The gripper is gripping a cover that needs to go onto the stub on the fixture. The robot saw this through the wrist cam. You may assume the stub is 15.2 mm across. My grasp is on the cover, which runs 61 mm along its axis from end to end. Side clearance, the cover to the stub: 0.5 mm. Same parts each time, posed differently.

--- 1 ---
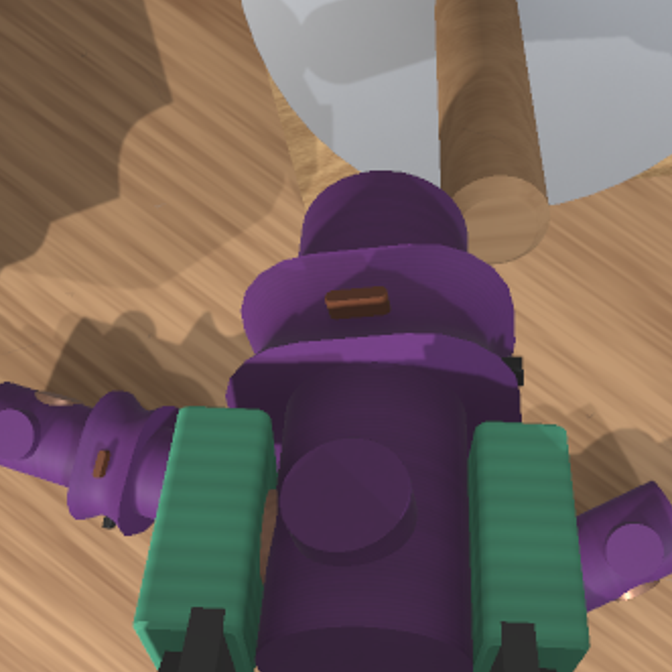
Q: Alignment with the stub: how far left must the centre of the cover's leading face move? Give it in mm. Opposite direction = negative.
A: -15.5
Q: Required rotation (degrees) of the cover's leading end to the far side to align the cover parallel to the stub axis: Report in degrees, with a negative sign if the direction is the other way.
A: 2
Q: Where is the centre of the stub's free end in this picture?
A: [496, 231]

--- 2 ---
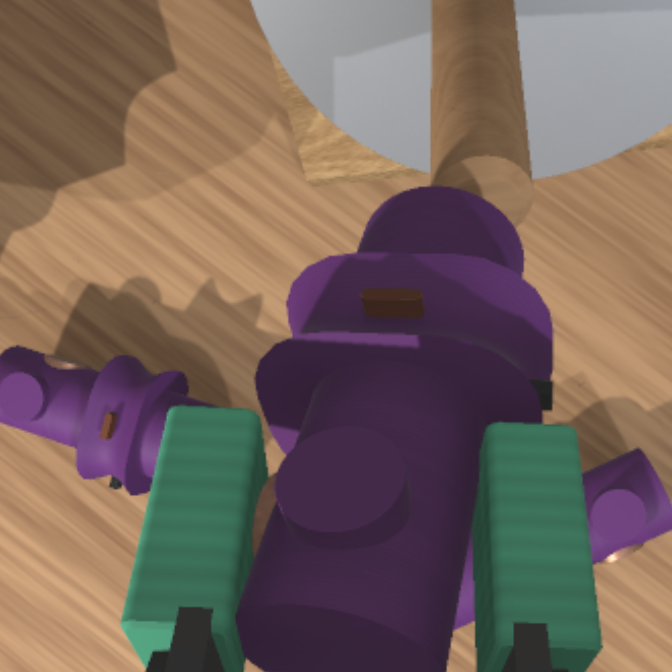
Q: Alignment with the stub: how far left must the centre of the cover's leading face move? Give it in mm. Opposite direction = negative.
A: -5.9
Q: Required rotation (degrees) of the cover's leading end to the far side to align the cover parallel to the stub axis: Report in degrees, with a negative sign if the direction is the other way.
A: -5
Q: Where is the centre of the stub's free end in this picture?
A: [482, 209]

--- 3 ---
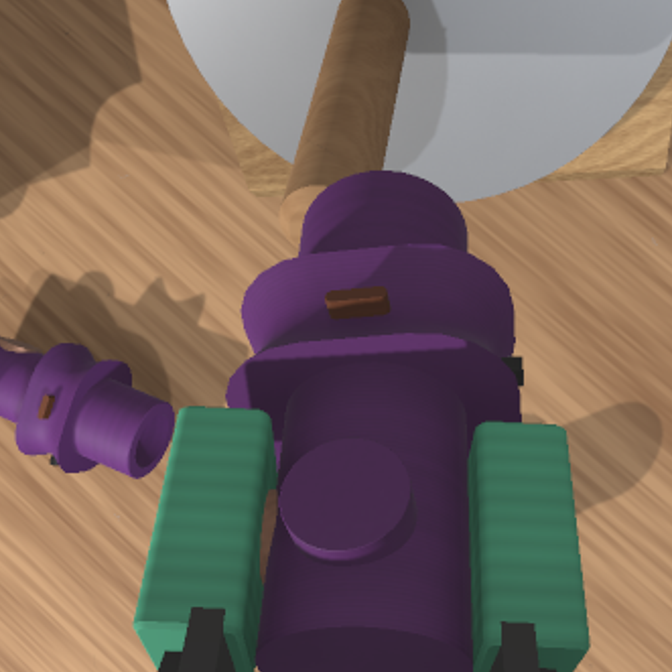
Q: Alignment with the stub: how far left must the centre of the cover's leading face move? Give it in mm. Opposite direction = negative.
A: 9.2
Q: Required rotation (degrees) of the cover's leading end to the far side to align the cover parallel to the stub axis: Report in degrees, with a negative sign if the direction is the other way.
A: -1
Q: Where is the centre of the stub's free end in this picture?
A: [322, 232]

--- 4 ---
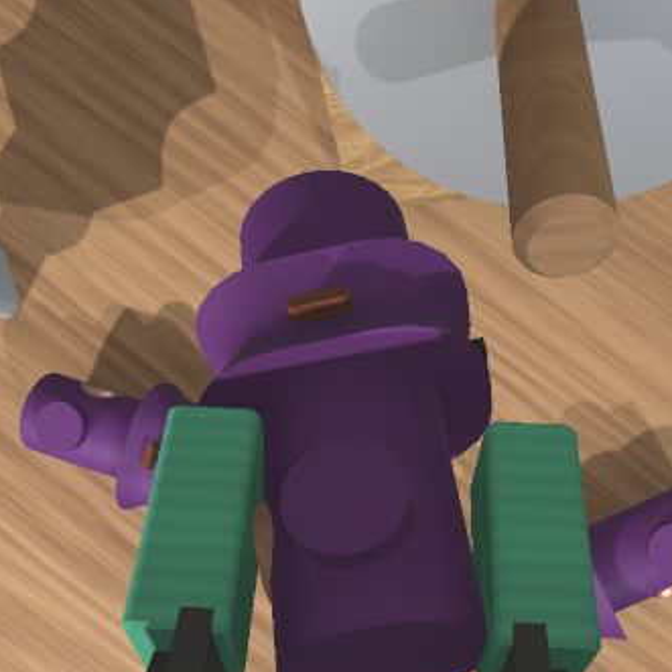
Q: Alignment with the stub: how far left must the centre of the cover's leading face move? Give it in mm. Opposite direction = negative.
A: -33.8
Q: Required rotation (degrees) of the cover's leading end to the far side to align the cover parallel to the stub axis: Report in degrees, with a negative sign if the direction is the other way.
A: 1
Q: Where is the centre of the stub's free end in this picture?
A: [566, 247]

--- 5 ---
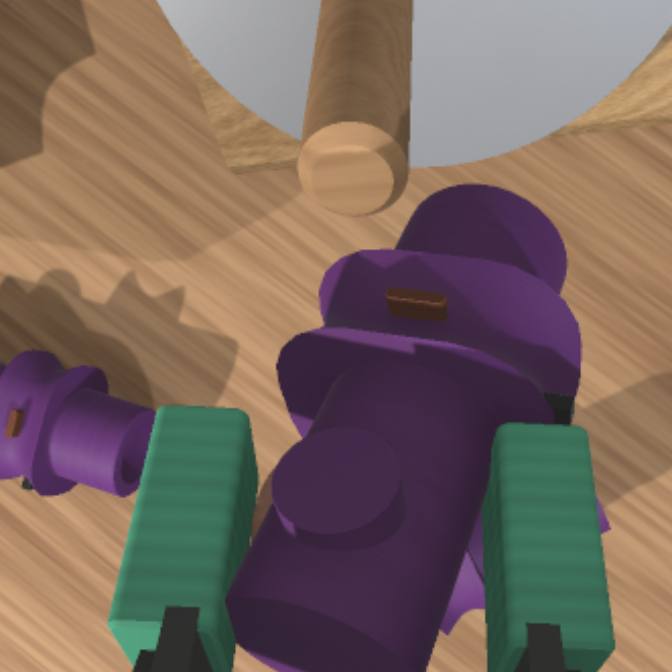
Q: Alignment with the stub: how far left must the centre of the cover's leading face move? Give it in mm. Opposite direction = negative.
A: 18.2
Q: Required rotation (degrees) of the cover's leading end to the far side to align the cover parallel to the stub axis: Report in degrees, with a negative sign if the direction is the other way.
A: -2
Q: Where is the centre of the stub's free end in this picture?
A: [352, 181]

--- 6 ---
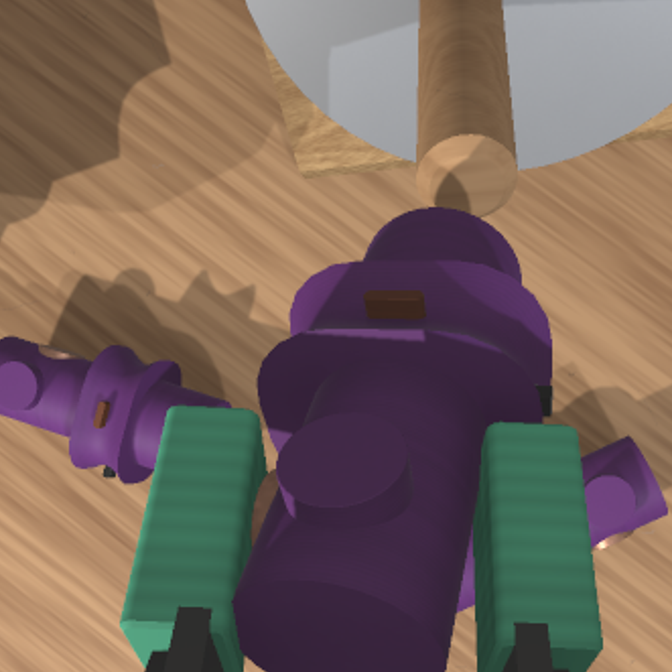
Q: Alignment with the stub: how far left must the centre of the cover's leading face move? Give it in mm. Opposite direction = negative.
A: -3.9
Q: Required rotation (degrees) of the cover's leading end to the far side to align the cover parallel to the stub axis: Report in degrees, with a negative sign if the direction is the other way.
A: -10
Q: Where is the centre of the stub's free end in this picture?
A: [467, 188]

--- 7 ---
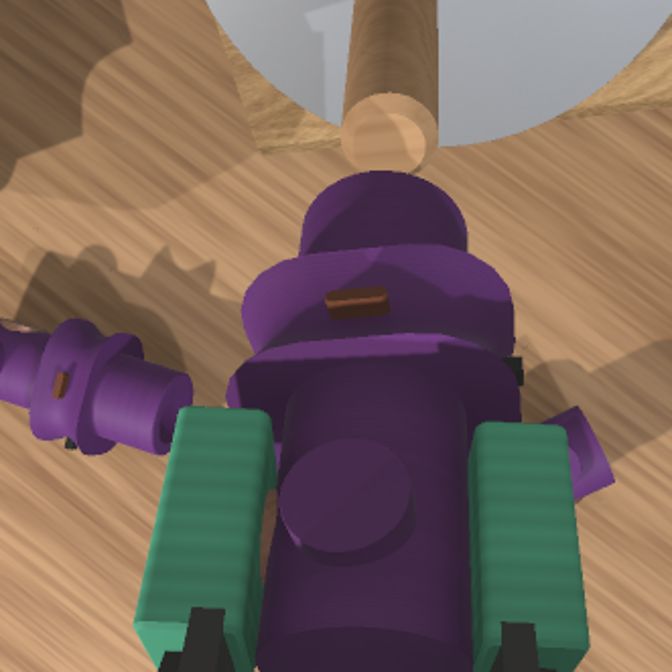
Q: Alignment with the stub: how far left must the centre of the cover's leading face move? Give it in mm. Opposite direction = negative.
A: 0.0
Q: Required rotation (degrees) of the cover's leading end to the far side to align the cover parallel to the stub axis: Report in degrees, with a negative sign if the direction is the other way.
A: 0
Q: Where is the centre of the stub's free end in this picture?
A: [389, 146]

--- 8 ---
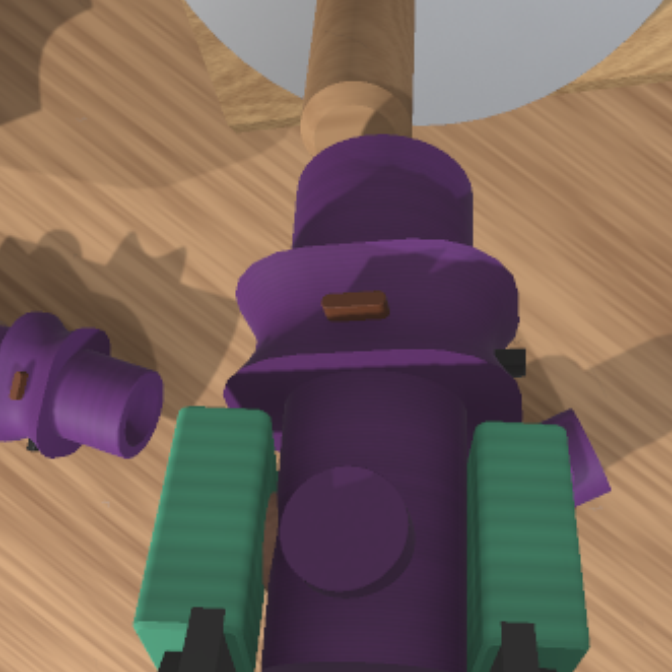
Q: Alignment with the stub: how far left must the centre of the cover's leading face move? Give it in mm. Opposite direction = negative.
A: 4.4
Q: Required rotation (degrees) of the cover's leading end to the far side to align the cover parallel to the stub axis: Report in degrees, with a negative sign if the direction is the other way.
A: 9
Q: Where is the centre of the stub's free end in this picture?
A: [355, 141]
